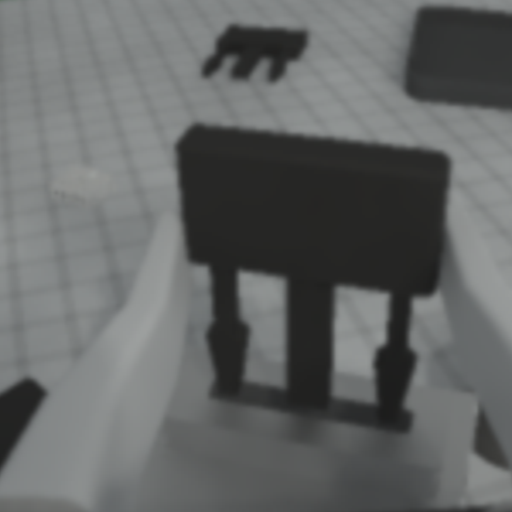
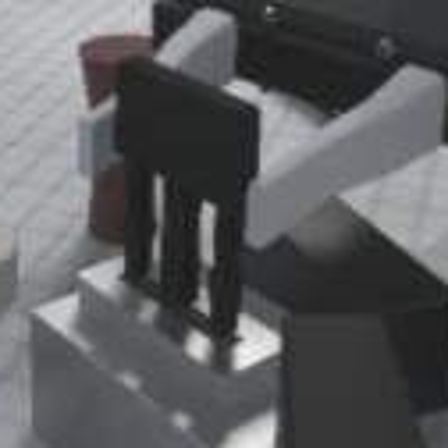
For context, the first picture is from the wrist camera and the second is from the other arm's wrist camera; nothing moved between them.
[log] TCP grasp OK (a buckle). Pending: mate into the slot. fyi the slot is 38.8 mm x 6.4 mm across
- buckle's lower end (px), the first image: [309, 399]
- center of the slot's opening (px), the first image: [309, 404]
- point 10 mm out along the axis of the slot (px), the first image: [310, 365]
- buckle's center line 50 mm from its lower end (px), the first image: [311, 160]
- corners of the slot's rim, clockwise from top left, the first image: [216, 374], [415, 410], [410, 435], [205, 397]
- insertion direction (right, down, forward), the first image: [0.03, 0.82, 0.57]
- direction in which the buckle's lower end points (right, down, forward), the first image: [0.03, 0.82, 0.57]
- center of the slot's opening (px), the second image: [178, 306]
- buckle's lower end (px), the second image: [179, 300]
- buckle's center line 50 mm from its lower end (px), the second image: [184, 92]
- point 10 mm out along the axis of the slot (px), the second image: [179, 266]
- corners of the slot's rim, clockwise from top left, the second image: [115, 276], [136, 268], [247, 340], [225, 350]
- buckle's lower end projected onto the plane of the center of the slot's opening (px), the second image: [178, 306]
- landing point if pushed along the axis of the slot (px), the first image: [309, 405]
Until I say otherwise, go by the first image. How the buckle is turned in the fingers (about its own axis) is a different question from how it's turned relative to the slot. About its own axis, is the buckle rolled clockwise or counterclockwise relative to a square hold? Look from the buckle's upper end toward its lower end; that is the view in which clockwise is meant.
clockwise
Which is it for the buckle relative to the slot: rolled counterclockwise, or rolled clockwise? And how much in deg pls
0.0°
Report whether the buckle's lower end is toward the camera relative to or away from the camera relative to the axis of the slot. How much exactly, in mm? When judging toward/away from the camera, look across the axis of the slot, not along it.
toward, 0.2 mm
